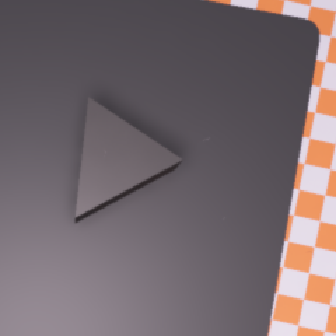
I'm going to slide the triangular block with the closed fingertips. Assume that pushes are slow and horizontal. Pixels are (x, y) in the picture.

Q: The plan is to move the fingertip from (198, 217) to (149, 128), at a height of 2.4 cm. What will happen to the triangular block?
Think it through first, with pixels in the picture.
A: In the picture, it goes mostly up.
The center of mass is at (114, 163).
The push's line passes right of the center of mass.
Pushing up, right of the center of mass, turns it counterclockwise.
Answer: It slides, and turns counterclockwise by about 60° (seen from above).
